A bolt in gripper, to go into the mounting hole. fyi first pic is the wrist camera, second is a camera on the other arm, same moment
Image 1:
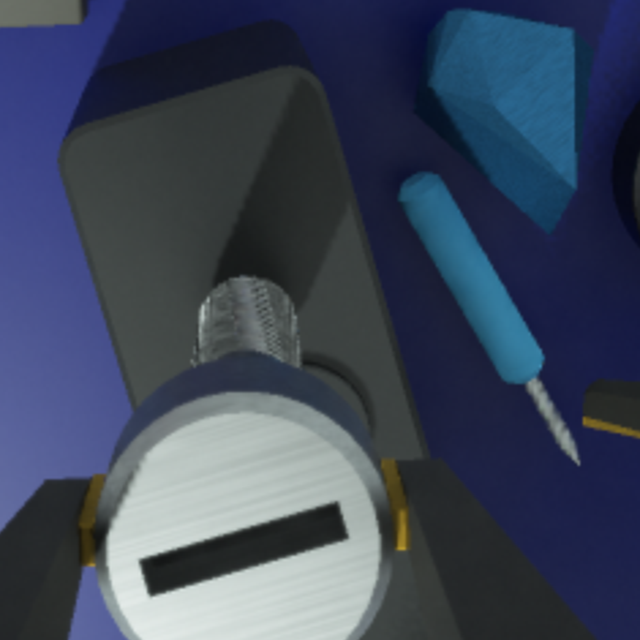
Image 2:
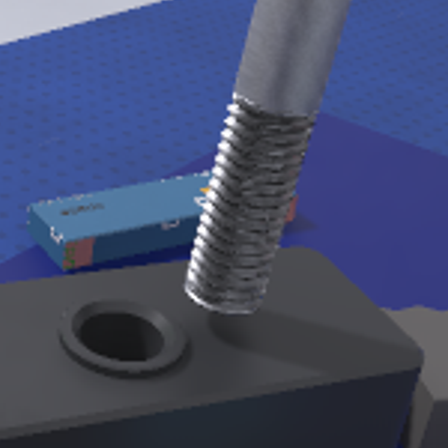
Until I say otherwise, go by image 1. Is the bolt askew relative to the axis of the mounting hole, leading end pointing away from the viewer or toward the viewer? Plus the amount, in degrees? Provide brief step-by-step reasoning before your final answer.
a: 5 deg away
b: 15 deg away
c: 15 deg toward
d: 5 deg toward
If it were straight, the bolt would be seen about 20° from end-on
It's seen about 15° from end-on
Its rear end leans 20 - 15 = 5° toward the viewer, so its leading end points away from the viewer
So: a

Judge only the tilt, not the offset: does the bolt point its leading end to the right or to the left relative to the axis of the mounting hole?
Right

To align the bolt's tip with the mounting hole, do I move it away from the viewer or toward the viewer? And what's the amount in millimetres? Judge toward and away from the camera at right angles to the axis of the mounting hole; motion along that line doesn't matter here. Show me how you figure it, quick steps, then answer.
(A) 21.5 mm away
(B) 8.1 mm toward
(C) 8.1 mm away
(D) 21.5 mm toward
Image 1: leading end at (247, 323), mounting hole at (296, 439)
Image 2: leading end at (221, 295), mounting hole at (122, 329)
Let g be the gap along the axis, d the offset away from image 1's camera, and s the offset to the right in image 1
s ≈ -5.2 mm
In image 1 it looks -18.4 mm out along the axis: 0.41 g + 0.91 d + 0.02 s = -18.4
In image 2 it looks 9.7 mm out along the axis: 0.81 g - 0.2 d - 0.55 s = 9.7
Solving: g = 3.1 mm, d = -21.5 mm
So: A

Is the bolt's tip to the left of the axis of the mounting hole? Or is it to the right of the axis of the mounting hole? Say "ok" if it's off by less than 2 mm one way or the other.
Left
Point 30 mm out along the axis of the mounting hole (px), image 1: (311, 528)
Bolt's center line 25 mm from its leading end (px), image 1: (246, 369)
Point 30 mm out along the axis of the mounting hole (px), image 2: (141, 194)
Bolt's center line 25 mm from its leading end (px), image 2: (252, 184)
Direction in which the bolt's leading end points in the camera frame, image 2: [-0.14, 0.89, 0.44]
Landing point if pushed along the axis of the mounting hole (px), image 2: (218, 308)
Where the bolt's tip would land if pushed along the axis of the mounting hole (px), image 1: (246, 316)
